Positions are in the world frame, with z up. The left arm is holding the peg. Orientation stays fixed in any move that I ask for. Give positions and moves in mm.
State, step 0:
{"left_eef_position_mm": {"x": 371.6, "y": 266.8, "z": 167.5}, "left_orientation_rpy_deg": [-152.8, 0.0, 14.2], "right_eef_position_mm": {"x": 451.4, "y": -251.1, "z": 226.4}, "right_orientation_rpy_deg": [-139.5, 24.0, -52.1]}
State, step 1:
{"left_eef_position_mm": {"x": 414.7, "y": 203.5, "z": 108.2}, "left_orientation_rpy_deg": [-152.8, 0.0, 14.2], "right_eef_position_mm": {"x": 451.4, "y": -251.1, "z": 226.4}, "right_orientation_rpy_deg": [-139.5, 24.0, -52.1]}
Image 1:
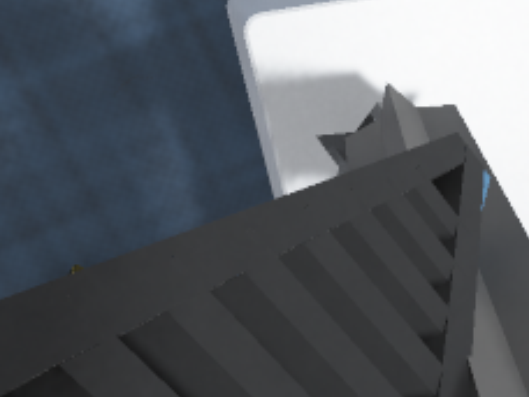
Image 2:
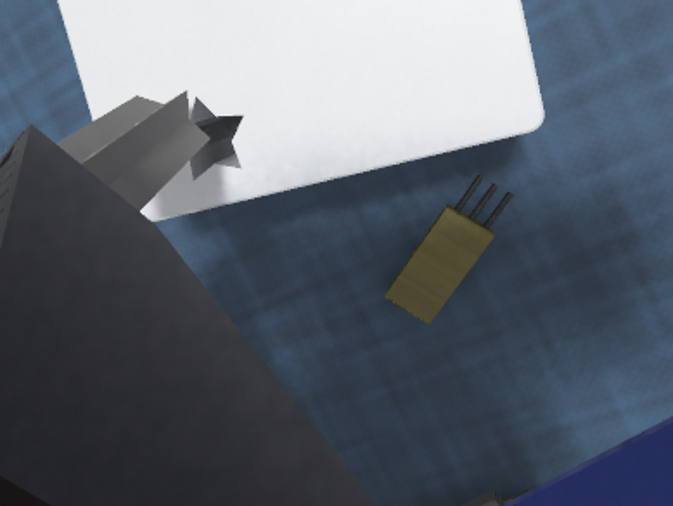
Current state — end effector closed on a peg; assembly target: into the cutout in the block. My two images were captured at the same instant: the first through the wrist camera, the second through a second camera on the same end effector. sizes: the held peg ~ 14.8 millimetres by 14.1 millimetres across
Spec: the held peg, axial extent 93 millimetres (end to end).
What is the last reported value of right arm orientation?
[-139.5, 24.0, -52.1]
